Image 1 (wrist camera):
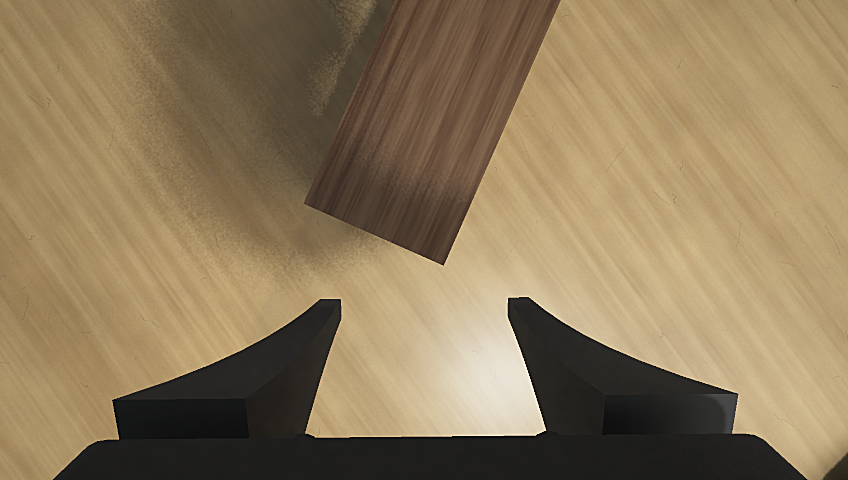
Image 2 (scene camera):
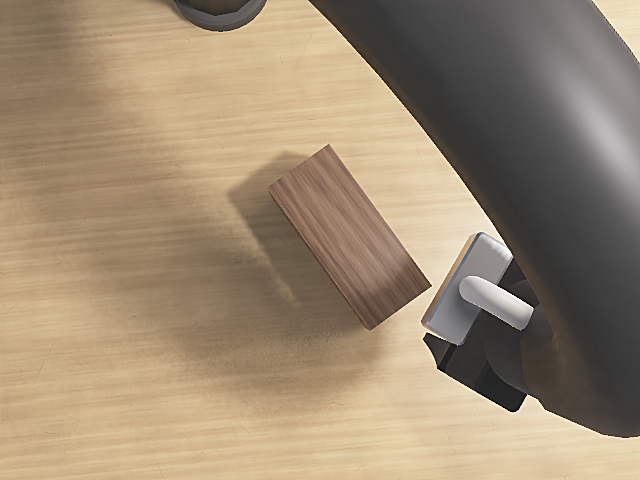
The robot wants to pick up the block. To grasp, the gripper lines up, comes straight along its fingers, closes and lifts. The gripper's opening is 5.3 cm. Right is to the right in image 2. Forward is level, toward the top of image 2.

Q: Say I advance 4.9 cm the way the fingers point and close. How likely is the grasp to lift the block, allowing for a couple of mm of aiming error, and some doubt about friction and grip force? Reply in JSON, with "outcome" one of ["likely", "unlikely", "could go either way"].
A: {"outcome": "unlikely"}
